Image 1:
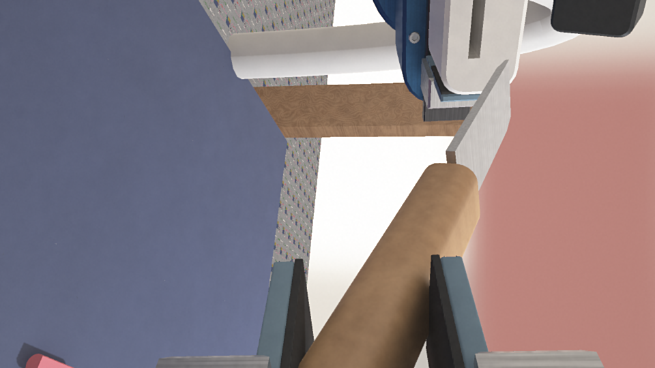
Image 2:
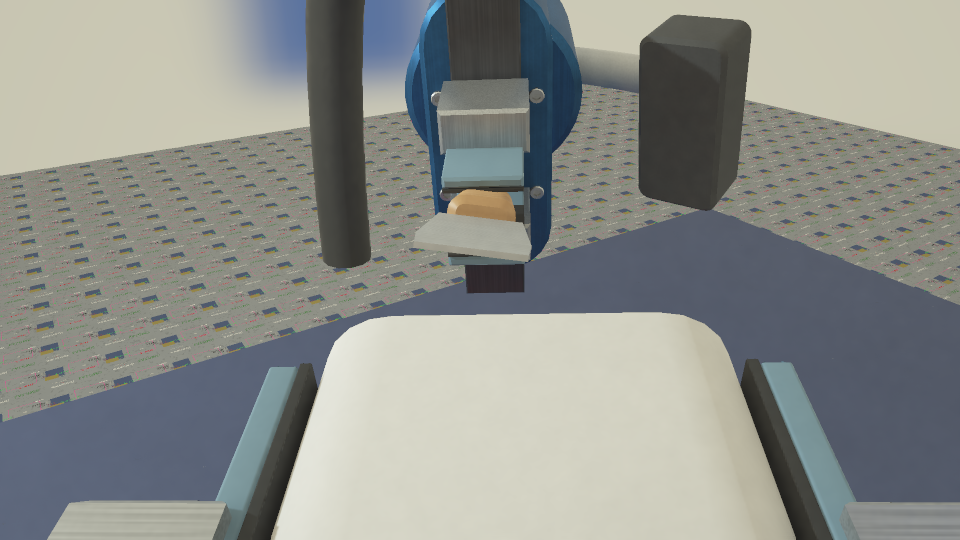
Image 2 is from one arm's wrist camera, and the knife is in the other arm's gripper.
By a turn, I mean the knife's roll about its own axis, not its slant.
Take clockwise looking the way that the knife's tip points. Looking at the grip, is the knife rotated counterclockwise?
yes
